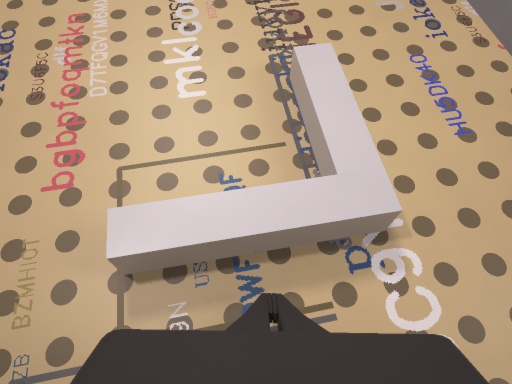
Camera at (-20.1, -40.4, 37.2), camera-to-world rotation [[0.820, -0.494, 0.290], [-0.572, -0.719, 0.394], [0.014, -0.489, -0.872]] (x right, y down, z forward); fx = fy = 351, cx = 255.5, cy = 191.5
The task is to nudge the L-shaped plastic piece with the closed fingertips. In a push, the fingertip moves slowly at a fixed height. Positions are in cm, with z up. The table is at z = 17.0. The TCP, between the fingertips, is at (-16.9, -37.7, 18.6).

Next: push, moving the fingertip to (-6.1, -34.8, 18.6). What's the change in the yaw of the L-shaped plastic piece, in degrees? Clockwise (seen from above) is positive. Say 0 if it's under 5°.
-17
